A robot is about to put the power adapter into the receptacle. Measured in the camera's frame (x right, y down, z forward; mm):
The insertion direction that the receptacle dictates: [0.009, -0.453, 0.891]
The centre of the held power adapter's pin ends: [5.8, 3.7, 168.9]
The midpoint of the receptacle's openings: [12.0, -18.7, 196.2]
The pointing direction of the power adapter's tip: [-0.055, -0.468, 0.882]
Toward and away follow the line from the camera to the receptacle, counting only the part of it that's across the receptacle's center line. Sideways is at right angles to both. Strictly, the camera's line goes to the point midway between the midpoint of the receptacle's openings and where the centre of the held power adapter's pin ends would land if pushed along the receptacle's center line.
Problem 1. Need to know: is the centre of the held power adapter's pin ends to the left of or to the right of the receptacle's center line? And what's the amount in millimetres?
6.6 mm left
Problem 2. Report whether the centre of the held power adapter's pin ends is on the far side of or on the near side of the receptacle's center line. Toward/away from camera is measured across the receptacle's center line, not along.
far side
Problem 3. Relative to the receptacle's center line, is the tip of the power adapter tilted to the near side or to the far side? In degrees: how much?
1 degree to the near side
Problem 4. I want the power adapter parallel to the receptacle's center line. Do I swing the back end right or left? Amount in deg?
4 degrees left
